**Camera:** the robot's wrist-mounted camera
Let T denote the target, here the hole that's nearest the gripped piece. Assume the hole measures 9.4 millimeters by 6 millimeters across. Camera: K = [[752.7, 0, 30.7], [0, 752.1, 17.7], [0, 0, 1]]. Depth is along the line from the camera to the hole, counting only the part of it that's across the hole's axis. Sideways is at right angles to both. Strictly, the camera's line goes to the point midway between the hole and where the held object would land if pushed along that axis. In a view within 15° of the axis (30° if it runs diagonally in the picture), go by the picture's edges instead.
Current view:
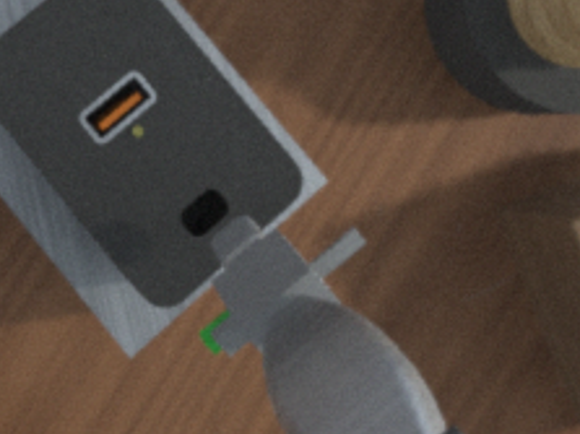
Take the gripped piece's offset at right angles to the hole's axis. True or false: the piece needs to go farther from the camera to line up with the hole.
False

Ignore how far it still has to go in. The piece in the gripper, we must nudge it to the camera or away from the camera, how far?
To the camera, 4.1 mm.

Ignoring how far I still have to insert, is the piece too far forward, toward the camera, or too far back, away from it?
It's too far back.

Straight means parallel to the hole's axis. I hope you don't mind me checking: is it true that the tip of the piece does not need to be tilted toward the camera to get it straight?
Yes

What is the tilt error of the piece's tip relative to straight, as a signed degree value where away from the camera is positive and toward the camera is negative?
-9°

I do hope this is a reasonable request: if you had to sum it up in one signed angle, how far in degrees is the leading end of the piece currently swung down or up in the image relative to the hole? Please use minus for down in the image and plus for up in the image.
+17°

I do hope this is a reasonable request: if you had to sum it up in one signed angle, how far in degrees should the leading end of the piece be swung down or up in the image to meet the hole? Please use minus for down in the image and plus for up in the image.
-17°

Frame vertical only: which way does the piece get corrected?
Toward the top

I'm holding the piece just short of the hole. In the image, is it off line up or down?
down
